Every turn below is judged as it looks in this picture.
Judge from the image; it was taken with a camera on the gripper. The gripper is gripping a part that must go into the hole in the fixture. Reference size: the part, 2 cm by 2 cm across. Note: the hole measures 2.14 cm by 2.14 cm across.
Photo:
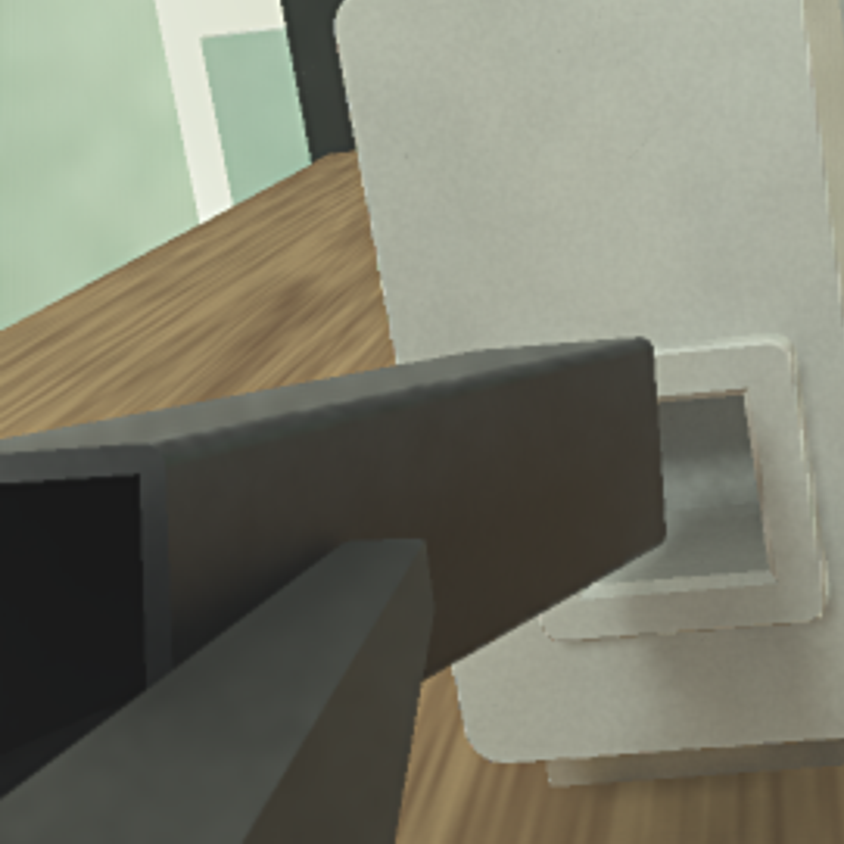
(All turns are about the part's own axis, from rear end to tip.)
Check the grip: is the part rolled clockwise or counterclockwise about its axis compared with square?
counterclockwise
